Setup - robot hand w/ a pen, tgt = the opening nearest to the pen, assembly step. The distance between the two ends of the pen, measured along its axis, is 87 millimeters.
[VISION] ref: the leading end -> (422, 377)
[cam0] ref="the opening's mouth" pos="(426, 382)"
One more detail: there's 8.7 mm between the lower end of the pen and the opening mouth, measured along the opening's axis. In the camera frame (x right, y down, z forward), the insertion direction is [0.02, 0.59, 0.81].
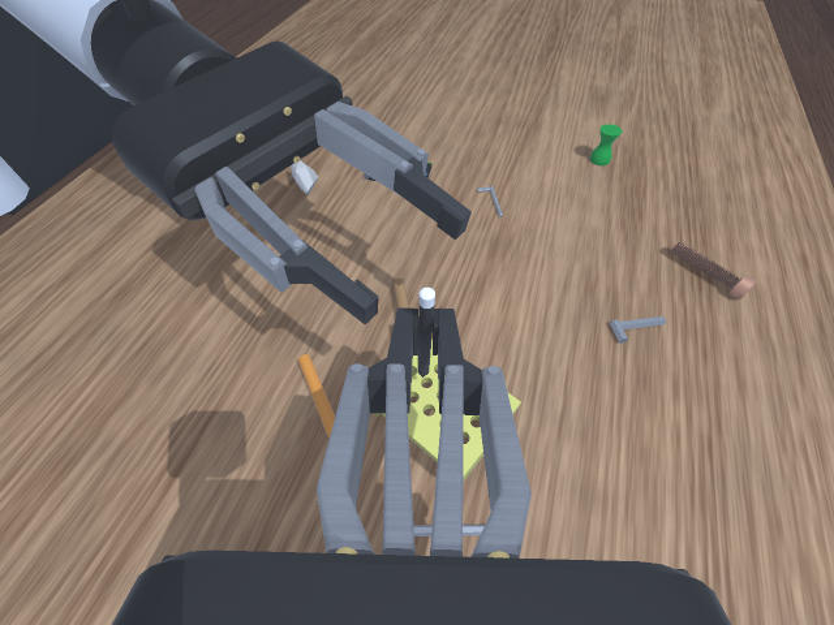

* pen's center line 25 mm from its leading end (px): (423, 358)
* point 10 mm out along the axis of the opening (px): (426, 375)
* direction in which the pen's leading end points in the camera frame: [-0.01, 0.55, 0.83]
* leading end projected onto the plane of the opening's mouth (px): (423, 383)
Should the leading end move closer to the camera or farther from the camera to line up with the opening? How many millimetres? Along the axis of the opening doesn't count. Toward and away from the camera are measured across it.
0.7 mm farther
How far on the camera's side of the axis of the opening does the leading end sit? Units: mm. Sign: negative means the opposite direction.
0.7
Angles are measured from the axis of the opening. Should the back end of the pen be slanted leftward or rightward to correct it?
It should be slanted leftward.
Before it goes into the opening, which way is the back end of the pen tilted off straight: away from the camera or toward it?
The back end is tilted 2.3° toward the camera.
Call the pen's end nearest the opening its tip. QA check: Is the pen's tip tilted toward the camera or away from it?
The tip is tilted 2.3° away from the camera.
